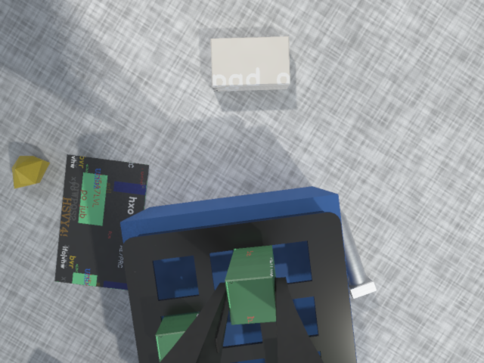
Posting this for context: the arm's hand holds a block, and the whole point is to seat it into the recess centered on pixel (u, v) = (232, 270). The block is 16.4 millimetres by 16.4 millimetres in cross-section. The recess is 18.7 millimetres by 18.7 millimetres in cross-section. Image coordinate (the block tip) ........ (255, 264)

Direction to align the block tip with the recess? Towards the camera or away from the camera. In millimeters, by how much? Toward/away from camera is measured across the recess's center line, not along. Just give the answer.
Away, 3.6 mm

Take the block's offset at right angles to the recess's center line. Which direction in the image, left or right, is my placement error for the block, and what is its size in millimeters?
Right, 10.3 mm

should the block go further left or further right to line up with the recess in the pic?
further left

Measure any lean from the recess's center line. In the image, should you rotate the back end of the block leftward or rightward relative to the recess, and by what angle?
Rightward, 6°

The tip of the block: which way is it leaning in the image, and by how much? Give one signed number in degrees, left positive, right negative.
-6°

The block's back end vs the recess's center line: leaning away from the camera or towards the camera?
Away

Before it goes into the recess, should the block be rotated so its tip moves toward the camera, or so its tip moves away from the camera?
It should be rotated so its tip moves away from the camera.

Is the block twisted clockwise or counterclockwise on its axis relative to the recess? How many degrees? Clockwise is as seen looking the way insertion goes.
0°
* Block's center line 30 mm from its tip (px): (252, 297)
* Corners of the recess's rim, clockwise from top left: (209, 253), (250, 248), (255, 288), (214, 293)
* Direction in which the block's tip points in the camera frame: [0.09, -0.14, 0.99]
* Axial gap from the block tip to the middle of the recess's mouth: 5.0 mm
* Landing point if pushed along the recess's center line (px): (254, 261)
